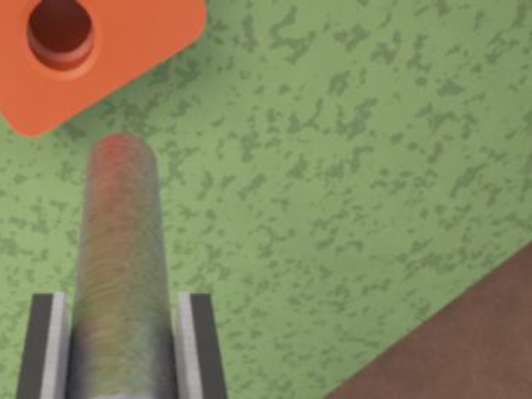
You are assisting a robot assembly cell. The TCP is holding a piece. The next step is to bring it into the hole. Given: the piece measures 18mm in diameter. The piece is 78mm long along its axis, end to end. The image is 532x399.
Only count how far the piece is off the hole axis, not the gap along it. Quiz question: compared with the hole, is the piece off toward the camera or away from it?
Away from it

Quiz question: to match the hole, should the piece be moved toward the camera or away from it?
Toward it

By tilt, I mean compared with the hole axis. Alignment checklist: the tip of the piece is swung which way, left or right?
right

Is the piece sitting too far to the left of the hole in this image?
No
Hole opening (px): (60, 36)
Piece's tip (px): (121, 168)
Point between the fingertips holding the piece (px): (121, 334)
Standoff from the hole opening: 41.6 mm
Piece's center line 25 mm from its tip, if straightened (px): (131, 226)
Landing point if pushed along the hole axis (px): (109, 98)
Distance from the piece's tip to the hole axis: 21.7 mm
